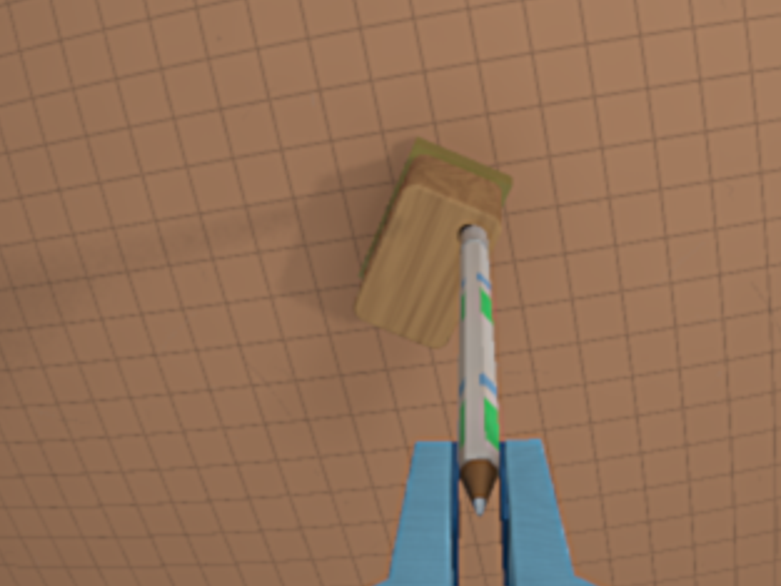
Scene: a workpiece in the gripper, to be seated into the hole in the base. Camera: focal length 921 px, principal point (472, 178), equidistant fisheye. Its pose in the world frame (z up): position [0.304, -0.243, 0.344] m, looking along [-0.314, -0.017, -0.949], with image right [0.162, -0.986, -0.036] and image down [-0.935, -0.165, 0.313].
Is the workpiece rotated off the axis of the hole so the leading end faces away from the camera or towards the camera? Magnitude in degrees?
Away, 3°

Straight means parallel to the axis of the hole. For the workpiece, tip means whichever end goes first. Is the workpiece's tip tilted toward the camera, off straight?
No.

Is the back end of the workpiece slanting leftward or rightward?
It slants rightward.

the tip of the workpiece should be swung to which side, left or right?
right

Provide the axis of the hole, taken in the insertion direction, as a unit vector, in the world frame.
[0.00, 0.00, -1.00]

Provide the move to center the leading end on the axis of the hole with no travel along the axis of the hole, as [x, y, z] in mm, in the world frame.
[-12.8, 0.7, 0.0]

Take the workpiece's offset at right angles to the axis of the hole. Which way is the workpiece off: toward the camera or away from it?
Toward the camera, 13 mm.
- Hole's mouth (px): (468, 235)
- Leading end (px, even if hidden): (473, 237)
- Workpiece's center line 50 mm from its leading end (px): (475, 307)
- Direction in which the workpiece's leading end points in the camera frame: [-0.01, -0.27, 0.96]
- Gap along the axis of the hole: 32 mm
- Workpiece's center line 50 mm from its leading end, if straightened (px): (466, 315)
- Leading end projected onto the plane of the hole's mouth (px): (477, 199)
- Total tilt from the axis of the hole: 4°
